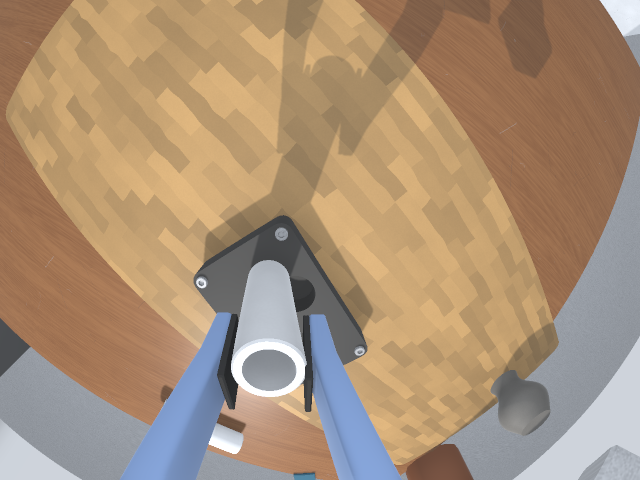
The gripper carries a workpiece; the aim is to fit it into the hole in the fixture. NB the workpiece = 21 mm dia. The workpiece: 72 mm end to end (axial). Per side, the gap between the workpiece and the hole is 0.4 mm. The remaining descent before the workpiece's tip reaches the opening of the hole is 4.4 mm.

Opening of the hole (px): (294, 294)
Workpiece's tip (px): (268, 280)
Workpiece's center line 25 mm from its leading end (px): (268, 300)
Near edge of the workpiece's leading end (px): (270, 260)
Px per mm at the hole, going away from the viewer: 1.7
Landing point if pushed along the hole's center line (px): (269, 276)

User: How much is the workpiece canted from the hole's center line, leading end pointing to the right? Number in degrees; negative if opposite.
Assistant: -4

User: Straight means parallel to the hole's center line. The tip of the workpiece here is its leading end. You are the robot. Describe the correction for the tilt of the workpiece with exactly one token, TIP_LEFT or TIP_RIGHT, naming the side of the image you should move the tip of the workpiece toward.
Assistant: TIP_RIGHT

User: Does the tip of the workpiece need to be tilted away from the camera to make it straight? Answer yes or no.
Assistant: no

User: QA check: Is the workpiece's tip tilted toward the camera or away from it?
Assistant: The tip is tilted 5° away from the camera.

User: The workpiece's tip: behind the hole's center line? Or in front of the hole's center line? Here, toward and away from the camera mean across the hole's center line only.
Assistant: In front

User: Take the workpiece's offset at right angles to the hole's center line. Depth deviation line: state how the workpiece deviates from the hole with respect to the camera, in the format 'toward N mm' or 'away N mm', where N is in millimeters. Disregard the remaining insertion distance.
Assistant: toward 8.9 mm

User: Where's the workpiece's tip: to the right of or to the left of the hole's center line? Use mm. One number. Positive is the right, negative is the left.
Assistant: -14.1
